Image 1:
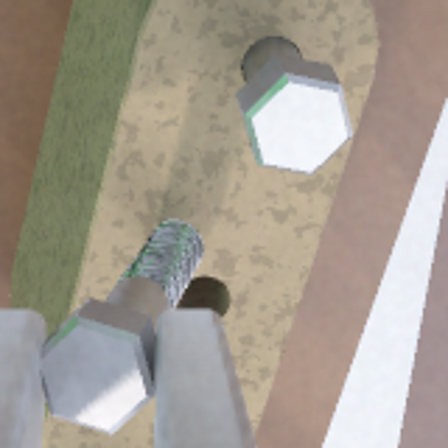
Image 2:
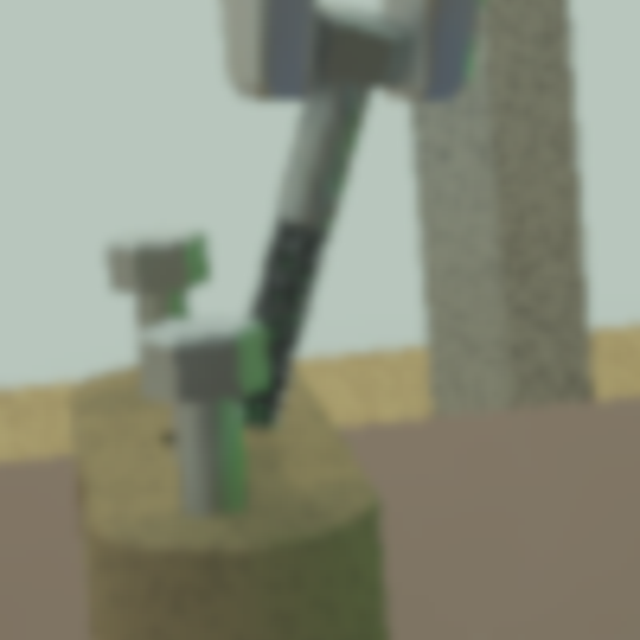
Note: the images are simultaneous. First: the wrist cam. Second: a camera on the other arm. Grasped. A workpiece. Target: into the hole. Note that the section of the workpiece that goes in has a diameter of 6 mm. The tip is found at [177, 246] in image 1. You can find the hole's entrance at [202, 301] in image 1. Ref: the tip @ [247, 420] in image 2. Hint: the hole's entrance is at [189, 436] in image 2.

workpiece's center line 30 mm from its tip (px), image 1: [116, 341]
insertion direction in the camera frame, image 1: [-0.11, -0.53, 0.84]
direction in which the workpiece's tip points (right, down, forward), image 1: [0.18, -0.36, 0.92]
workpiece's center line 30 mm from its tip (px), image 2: [333, 112]
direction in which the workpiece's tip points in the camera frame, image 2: [-0.26, 0.94, 0.23]
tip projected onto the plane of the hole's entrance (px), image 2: [249, 448]
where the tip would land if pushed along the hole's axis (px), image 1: [174, 235]

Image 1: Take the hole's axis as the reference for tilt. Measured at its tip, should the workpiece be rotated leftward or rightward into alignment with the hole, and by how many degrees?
Leftward, 14°

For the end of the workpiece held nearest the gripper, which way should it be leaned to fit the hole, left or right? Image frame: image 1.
right

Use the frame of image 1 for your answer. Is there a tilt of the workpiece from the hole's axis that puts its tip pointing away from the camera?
yes

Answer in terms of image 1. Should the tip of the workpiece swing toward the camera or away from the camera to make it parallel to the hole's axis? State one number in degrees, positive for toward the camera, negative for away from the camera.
15

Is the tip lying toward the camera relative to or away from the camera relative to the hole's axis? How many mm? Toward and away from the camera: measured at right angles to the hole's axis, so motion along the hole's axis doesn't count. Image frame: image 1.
toward, 8.7 mm

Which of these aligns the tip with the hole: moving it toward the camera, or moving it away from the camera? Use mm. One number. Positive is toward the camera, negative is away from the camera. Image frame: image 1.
-8.7

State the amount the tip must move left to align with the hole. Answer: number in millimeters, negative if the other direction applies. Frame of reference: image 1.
-1.1

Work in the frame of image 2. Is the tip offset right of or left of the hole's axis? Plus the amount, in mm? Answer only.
right, 5.5 mm

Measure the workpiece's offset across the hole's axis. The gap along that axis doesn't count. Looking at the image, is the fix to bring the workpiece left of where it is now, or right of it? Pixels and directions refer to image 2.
The fix is to bring it left.
